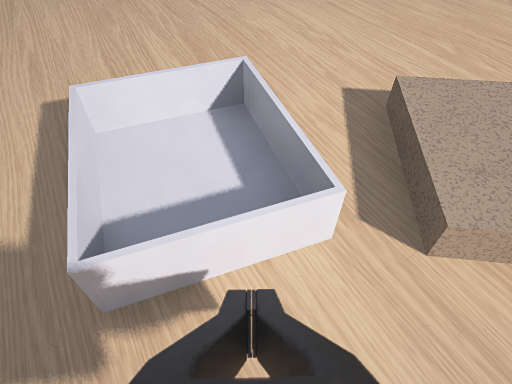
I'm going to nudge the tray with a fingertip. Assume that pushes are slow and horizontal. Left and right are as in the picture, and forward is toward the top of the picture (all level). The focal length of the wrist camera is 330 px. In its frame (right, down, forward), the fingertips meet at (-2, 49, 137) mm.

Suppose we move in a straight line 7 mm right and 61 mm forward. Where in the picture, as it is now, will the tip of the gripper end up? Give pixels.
(265, 199)

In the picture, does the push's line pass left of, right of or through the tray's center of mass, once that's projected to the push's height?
Right of it

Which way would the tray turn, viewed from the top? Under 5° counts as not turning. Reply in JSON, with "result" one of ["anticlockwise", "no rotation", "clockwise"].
{"result": "anticlockwise"}
